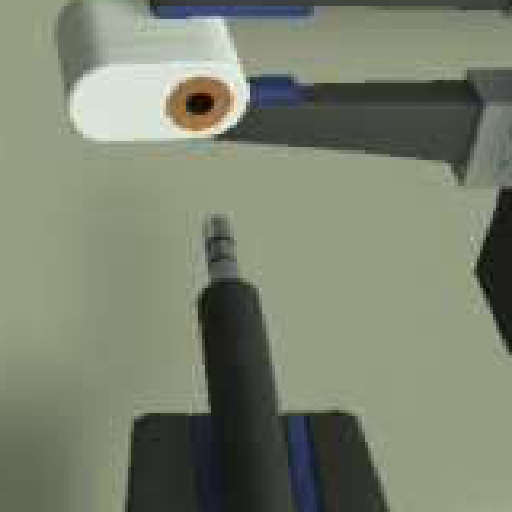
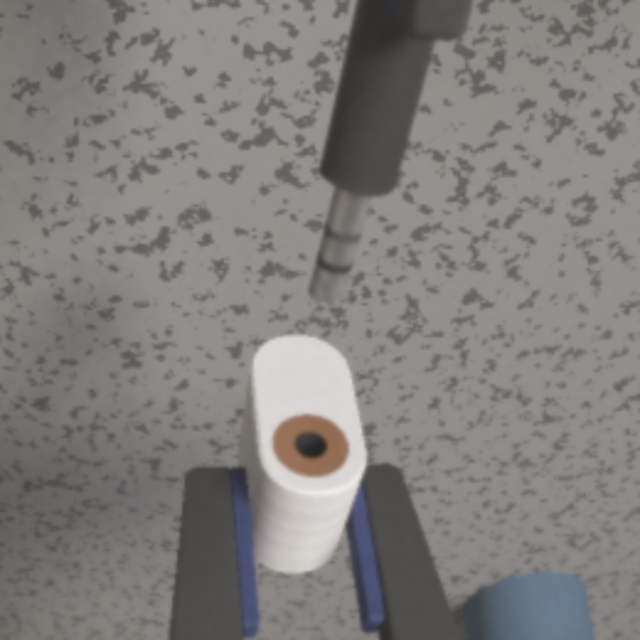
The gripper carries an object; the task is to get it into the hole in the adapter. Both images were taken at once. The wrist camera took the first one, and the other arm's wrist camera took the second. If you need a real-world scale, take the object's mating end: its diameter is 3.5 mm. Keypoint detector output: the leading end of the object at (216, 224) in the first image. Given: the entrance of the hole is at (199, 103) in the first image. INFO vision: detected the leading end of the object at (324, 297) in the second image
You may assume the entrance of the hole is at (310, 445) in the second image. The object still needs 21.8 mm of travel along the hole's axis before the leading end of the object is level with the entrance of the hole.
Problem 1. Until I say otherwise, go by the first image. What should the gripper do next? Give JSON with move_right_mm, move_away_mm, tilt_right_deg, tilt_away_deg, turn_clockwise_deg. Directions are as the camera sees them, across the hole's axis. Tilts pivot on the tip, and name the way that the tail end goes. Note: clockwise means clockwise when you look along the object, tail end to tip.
{"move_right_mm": 2.2, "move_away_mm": -1.0, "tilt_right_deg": 4, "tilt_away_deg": 7, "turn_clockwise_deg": 0}
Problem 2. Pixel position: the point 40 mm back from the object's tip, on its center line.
(254, 484)
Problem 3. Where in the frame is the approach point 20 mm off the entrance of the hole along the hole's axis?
(229, 203)
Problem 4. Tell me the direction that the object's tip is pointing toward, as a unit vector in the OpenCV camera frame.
[0.04, -0.61, 0.79]
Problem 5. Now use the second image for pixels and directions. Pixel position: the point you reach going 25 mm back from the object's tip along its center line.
(385, 64)
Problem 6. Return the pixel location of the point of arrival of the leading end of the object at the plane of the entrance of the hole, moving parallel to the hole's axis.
(295, 432)
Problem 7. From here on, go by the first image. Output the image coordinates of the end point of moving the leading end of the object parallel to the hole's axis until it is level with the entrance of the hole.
(185, 113)
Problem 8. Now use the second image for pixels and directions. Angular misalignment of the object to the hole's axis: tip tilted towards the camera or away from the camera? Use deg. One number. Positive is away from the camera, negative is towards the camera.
-7
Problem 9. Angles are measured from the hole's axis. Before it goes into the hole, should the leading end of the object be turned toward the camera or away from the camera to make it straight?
away
